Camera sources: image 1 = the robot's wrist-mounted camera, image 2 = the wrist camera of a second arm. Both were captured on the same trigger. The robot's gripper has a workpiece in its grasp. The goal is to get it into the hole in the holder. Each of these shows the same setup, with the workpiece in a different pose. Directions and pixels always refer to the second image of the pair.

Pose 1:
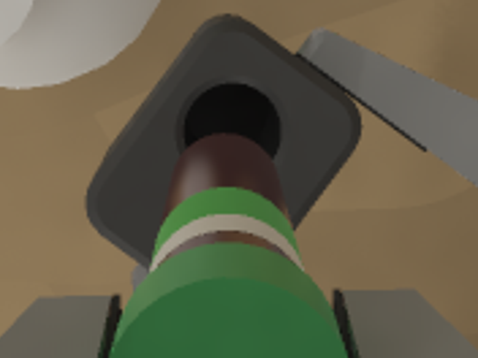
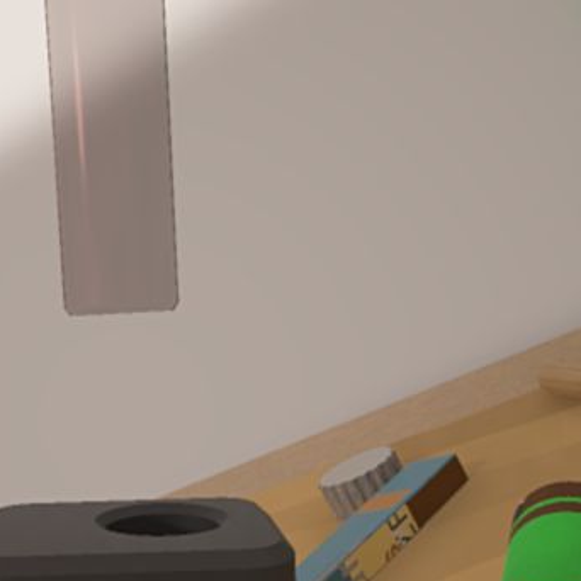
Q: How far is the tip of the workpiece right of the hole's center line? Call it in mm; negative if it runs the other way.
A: -4
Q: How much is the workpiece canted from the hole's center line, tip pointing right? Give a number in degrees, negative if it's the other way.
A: 1
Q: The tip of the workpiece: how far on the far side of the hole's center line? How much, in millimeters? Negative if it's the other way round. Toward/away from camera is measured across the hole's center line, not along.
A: -1
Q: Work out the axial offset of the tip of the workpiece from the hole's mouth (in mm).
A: 25

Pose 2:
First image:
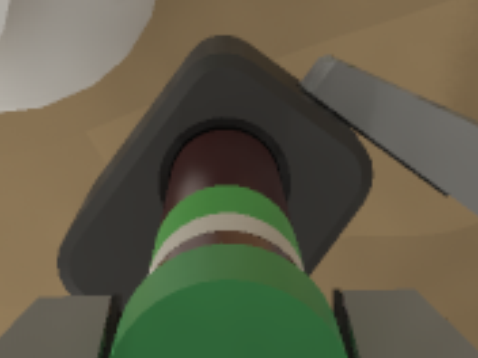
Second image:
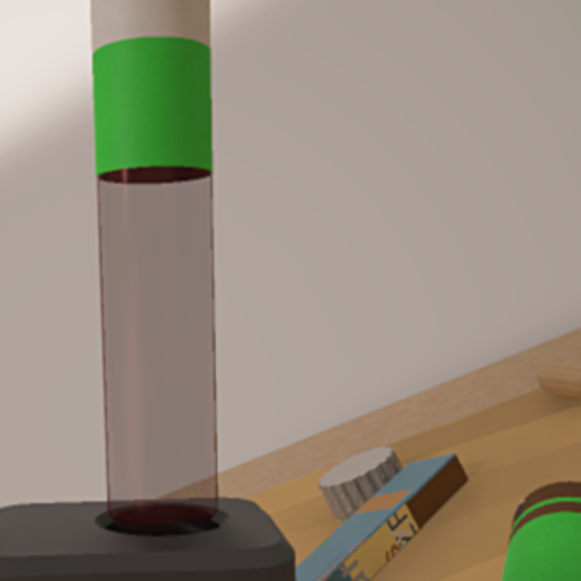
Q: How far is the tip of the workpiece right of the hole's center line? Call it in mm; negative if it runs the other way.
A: 0
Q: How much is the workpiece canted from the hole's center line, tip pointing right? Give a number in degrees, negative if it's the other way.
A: 0
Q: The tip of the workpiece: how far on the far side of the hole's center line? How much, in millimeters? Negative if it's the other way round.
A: 0
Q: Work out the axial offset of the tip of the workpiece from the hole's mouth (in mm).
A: 0
